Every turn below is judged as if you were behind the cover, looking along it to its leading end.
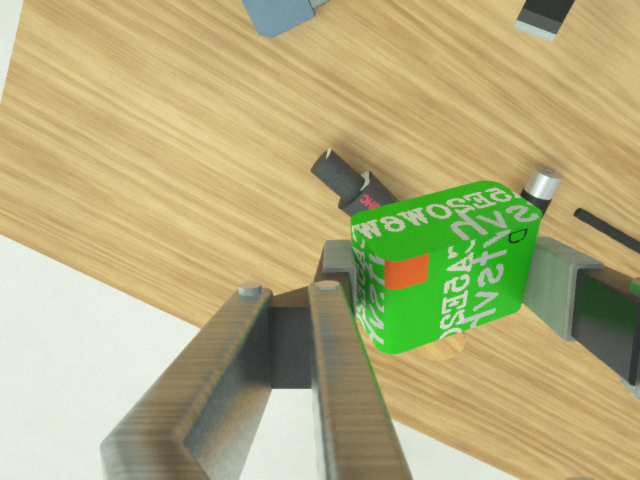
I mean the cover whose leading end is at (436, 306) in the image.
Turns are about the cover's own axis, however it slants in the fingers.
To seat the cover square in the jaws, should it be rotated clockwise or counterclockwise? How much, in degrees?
22° clockwise
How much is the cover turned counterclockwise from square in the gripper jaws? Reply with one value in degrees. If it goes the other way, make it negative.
22
